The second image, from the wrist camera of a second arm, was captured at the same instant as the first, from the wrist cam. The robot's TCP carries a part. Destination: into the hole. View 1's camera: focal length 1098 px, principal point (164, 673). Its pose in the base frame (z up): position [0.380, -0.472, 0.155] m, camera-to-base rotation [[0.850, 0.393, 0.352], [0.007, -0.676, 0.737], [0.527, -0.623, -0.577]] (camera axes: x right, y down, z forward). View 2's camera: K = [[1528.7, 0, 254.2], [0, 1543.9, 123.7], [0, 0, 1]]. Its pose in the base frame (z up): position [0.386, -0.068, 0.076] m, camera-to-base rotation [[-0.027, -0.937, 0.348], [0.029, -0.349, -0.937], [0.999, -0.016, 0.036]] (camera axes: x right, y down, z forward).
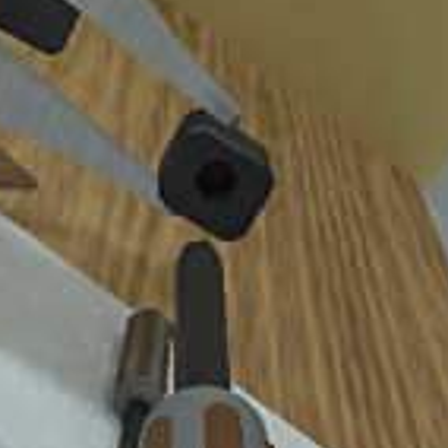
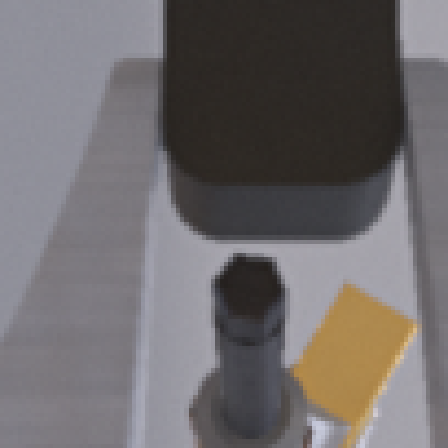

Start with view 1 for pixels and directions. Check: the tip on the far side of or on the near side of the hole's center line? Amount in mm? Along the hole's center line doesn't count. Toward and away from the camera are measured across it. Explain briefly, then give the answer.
View 1: tip at (198, 260), hole at (216, 181)
View 2: tip at (249, 286), hole at (291, 125)
Let g be the gap along the axis, d the offset away from view 1's camera, and s the offset to the right in view 1
s ≈ -4.6 mm
In view 1 it looks 14.5 mm out along the axis: 0.28 g + 0.96 d + 0.03 s = 14.5
In view 2 it looks 19.7 mm out along the axis: 0.37 g - 0.48 d - 0.8 s = 19.7
Solving: g = 45.8 mm, d = 1.9 mm
Answer: Far side, 1.9 mm
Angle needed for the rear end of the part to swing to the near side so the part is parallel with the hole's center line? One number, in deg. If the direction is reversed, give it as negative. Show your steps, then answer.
If it were straight, the part would be seen about 20° from end-on
It's seen about 20° from end-on
Its rear end leans 20 - 20 = 0°
Answer: 0
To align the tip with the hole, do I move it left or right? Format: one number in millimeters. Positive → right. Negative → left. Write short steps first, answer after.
Tip at (198, 260), hole at (216, 181)
Gap along the axis ≈ 45.3 mm
Pushed straight in, it lands at (197, 190)
Its miss has a component of 19.7 px left
Scale that way ≈ 4.24 px/mm
Offset = 19.7 / 4.24 = 4.6 mm
Answer: +4.6
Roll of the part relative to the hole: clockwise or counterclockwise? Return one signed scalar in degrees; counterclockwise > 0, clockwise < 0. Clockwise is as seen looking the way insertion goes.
+8
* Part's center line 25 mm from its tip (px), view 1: (200, 309)
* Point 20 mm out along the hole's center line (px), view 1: (218, 209)
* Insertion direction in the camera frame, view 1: [0.01, -0.65, 0.76]
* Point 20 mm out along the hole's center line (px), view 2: (287, 195)
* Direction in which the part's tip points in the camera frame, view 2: [0.00, -0.37, -0.93]
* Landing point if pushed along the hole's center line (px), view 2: (248, 152)
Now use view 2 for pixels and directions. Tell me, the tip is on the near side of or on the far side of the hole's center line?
Near side
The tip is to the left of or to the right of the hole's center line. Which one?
Left
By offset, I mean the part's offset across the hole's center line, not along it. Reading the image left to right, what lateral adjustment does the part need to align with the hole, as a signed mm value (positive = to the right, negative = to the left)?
+4.1 mm
